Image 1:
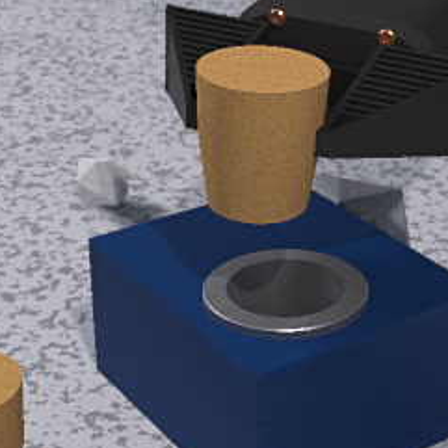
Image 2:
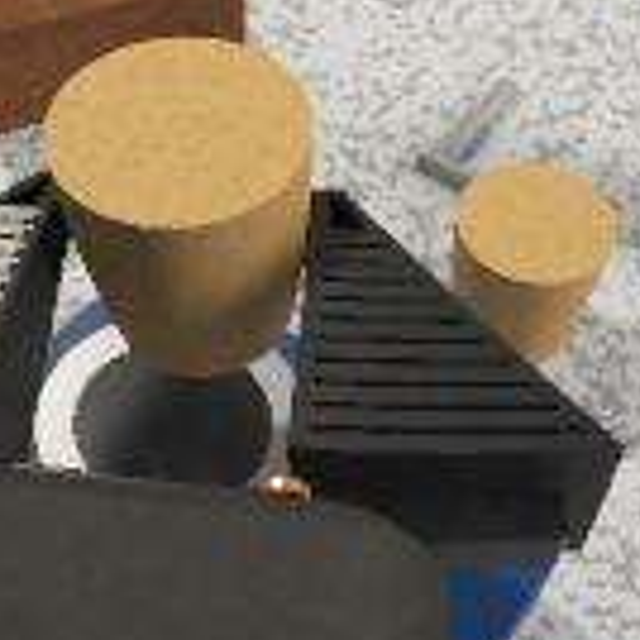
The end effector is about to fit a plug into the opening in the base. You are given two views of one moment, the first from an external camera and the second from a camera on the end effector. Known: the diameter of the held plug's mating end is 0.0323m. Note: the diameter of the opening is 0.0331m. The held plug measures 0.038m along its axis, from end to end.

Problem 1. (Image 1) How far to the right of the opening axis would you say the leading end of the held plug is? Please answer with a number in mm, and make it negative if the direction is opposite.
-7.5

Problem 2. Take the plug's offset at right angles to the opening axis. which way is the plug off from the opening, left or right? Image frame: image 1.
left

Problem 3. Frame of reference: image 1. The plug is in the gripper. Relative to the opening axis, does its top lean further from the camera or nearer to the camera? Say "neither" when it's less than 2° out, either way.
neither
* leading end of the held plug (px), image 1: (257, 200)
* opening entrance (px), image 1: (285, 287)
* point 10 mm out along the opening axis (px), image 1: (285, 254)
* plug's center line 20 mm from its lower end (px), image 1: (260, 131)
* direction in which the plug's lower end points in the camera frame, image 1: [-0.06, 0.92, 0.39]
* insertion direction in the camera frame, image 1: [-0.02, 0.93, 0.38]
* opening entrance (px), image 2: (172, 421)
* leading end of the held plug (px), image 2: (203, 301)
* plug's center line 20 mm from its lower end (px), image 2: (190, 215)
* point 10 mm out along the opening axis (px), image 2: (168, 391)
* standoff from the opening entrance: 28.0 mm
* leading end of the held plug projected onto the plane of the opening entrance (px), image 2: (210, 396)
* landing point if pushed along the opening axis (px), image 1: (258, 292)
